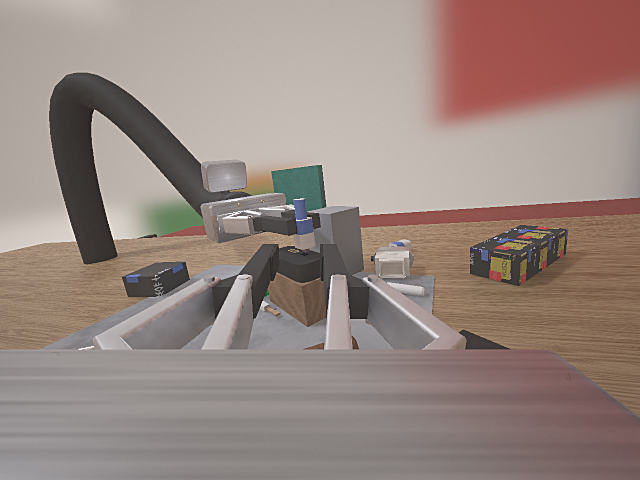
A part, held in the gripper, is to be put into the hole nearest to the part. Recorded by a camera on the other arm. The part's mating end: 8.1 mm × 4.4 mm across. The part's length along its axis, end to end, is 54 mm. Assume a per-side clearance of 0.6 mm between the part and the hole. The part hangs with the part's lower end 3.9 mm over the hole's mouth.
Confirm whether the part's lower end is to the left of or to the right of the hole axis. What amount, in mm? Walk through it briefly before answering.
Bottom at (305, 251), hole at (304, 254)
Gap along the axis ≈ 3.9 mm
Pushed straight in, it lands at (306, 254)
Its miss has a component of 1.4 px to the right
Scale that way ≈ 0.96 px/mm
Offset = 1.4 / 0.96 = 1.5 mm
Answer: right, 1.5 mm
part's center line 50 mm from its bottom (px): (299, 203)
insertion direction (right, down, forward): [0.12, 0.97, 0.23]
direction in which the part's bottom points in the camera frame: [0.12, 0.97, 0.23]
